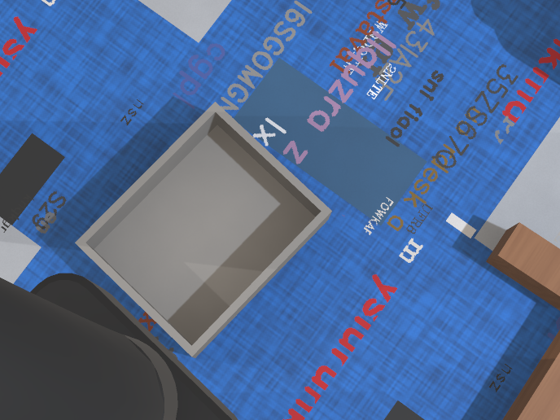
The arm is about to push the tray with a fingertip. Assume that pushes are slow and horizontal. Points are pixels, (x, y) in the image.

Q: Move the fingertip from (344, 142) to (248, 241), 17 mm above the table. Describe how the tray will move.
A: It slides, and turns clockwise by about 10° (seen from above).
